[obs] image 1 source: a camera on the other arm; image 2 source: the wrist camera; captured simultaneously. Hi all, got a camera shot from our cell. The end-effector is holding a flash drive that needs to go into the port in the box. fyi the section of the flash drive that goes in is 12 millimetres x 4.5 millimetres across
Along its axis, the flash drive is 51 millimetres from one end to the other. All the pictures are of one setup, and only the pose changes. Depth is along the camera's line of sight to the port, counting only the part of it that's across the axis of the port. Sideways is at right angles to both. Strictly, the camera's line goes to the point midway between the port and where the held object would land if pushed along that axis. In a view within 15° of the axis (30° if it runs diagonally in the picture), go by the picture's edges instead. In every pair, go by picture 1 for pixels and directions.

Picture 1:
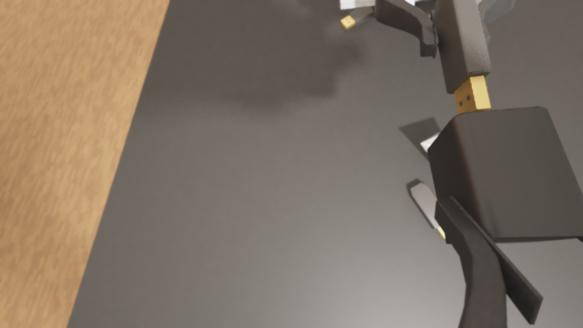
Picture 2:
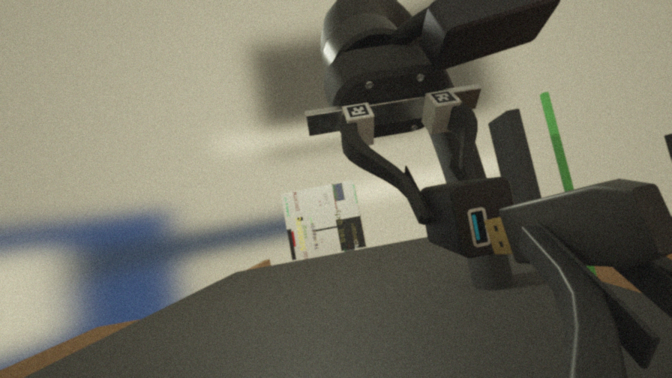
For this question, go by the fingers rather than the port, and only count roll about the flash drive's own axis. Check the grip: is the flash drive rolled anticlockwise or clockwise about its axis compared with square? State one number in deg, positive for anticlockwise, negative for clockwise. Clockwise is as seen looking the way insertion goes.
11
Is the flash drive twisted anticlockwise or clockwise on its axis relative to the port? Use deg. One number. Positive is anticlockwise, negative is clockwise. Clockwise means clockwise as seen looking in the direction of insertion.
1
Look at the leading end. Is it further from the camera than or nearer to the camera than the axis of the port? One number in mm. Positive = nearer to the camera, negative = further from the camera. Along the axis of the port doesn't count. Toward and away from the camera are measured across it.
-1.8
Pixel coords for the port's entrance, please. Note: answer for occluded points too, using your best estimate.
[484, 135]
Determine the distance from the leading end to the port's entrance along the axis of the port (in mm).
9.1 mm

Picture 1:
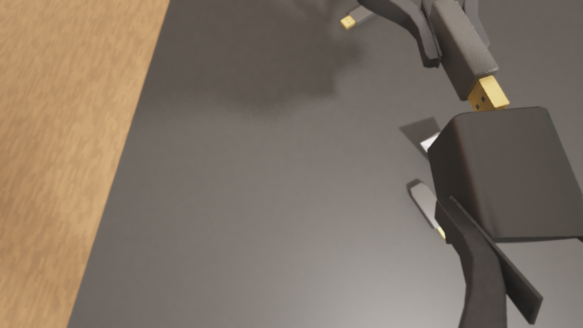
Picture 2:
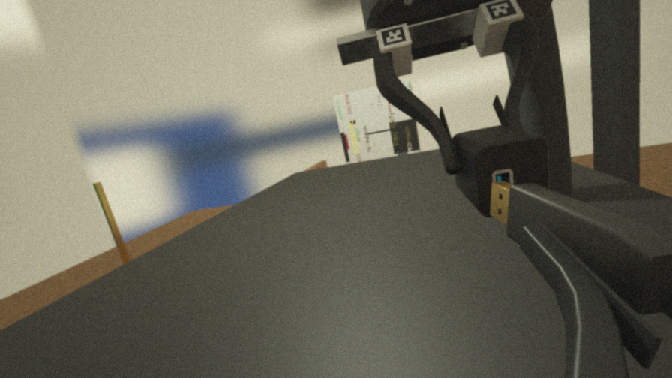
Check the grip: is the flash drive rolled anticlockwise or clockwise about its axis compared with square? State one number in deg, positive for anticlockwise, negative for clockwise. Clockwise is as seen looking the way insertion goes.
0
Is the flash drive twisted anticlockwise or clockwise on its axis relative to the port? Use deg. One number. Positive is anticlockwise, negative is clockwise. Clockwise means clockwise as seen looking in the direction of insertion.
-7
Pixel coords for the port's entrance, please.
[484, 135]
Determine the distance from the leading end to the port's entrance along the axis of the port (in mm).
7.5 mm

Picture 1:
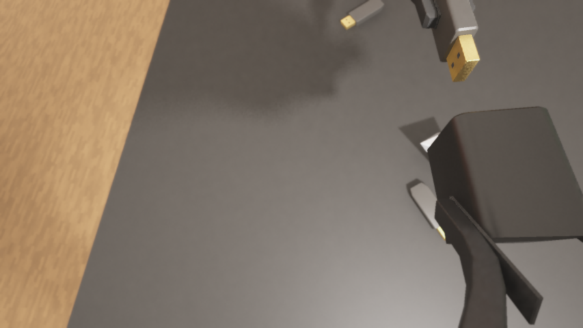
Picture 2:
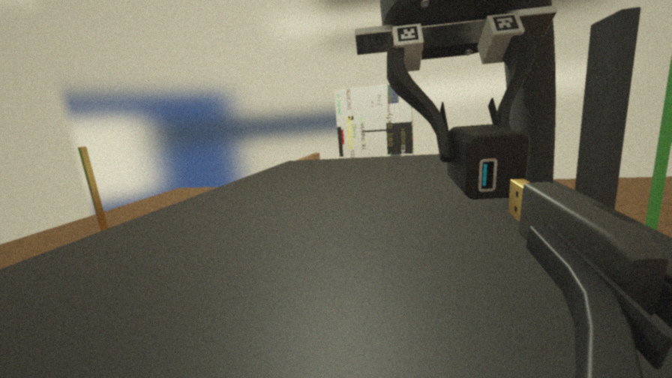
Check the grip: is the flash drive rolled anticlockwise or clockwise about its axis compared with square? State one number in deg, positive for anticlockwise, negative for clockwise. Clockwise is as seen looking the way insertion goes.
0
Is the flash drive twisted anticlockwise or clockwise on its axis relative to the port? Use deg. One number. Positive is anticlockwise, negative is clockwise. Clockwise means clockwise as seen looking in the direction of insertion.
0
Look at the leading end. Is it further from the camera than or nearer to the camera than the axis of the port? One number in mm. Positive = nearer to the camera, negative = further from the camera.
0.0
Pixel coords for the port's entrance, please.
[484, 135]
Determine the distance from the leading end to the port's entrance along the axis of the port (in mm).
26.4 mm

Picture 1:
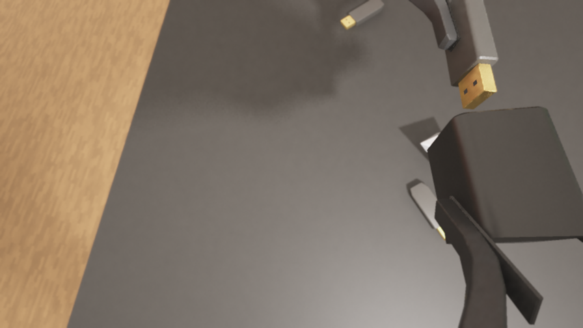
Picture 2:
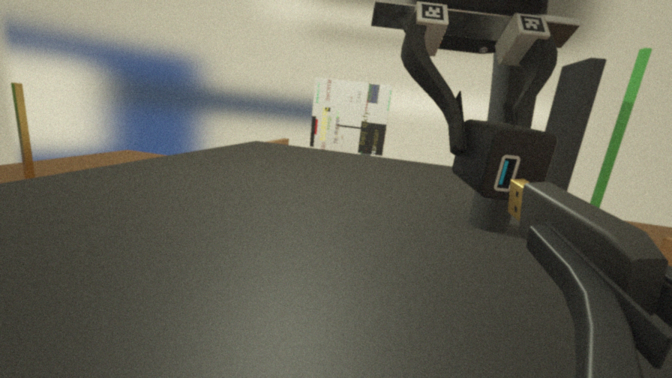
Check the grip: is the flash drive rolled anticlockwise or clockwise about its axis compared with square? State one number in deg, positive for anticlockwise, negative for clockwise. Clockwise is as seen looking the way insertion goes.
0
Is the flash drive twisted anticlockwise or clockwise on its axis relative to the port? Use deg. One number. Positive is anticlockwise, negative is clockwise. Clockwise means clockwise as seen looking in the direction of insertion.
11
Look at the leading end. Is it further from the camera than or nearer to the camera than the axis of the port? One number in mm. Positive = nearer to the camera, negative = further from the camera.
-5.4
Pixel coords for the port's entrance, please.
[484, 135]
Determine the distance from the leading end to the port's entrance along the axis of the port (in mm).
15.9 mm

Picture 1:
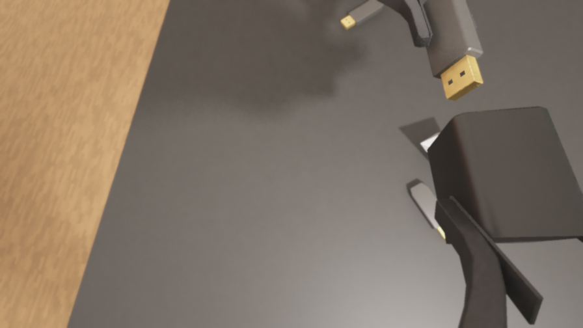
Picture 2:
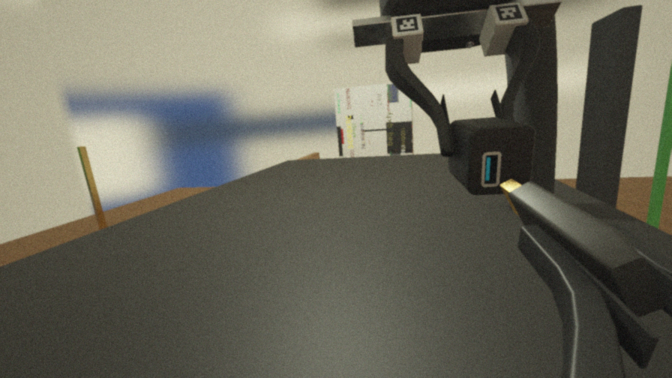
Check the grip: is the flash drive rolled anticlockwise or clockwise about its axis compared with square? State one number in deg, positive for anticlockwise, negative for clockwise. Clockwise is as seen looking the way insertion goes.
28
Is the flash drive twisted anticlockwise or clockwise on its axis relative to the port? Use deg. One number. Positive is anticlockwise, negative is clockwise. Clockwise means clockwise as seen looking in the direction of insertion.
28
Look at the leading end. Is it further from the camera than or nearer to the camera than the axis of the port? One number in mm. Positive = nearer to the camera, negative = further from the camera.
-3.5
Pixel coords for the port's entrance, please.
[484, 135]
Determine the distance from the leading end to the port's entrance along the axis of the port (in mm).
20.5 mm

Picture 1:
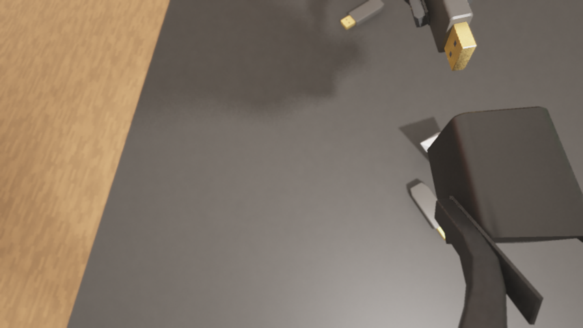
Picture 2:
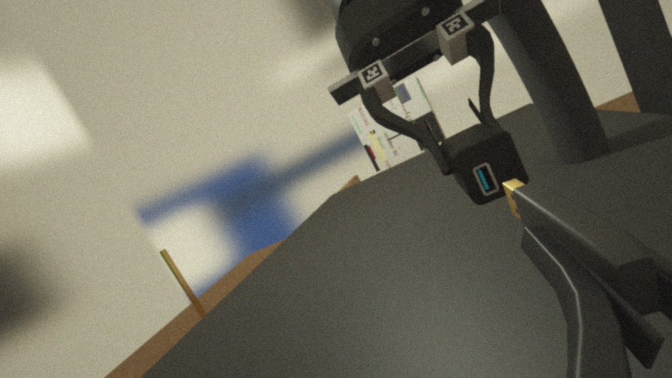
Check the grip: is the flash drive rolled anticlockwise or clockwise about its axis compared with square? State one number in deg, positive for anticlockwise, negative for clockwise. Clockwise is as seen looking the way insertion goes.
20
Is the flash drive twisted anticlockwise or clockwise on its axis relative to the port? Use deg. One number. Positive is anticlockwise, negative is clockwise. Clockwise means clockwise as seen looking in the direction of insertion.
-4
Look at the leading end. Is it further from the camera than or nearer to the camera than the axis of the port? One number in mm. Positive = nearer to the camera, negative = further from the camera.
2.5
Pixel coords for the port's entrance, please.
[484, 135]
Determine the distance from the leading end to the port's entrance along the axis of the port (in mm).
30.2 mm
